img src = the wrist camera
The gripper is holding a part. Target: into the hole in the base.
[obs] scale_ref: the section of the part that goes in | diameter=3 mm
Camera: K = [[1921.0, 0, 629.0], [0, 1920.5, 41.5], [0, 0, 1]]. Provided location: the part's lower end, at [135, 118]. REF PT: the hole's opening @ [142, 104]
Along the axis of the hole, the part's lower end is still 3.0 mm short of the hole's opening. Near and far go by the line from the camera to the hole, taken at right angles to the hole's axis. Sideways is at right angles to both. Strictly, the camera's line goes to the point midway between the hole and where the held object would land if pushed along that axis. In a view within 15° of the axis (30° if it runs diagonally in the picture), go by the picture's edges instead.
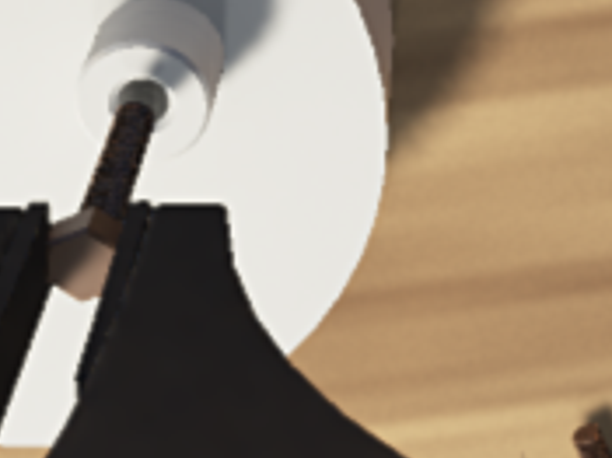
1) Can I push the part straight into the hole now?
Yes. It's lined up and straight, so push it straight in.
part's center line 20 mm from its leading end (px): [86, 259]
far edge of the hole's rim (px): [134, 126]
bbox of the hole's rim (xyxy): [116, 81, 168, 128]
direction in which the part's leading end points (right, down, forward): [-0.09, -0.39, 0.91]
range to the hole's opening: 14.3 cm
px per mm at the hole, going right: 14.2
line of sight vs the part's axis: 27.0 degrees
